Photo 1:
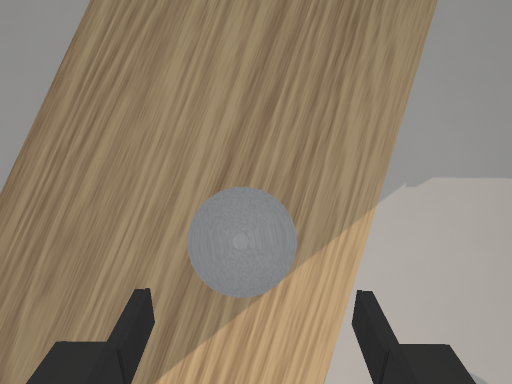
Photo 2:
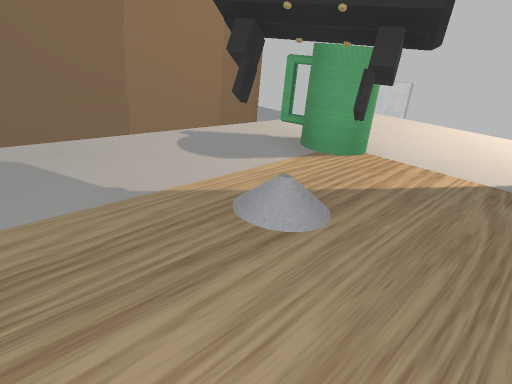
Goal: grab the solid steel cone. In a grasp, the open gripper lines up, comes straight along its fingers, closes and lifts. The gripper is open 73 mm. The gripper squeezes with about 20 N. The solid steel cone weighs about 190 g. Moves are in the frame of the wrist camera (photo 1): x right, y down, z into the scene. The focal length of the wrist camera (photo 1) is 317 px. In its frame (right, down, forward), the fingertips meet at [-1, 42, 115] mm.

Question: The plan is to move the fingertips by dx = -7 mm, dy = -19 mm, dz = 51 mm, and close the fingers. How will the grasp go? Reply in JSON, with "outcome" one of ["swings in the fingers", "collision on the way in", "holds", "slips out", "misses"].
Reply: {"outcome": "slips out"}

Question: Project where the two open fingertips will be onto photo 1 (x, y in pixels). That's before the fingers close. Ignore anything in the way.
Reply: [171, 234] and [310, 235]
